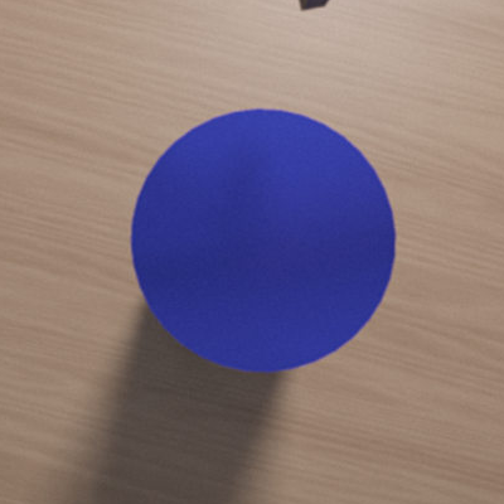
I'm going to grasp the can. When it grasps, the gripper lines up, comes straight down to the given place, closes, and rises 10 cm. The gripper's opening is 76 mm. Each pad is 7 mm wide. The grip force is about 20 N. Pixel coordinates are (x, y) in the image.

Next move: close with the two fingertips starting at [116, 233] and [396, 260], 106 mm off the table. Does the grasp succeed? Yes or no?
Yes
